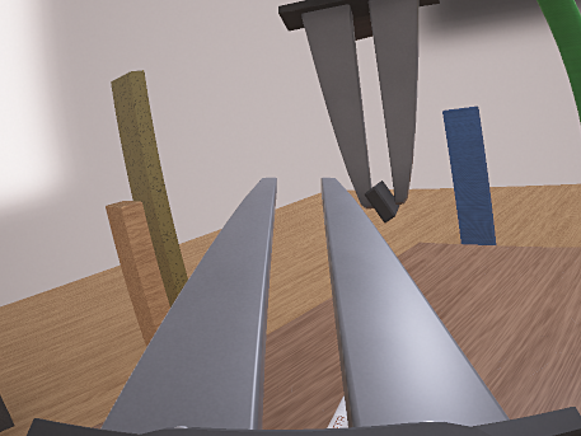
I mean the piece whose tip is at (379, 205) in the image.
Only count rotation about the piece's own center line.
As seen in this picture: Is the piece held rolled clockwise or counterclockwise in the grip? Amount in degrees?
counterclockwise, 27°
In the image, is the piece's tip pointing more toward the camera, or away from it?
toward
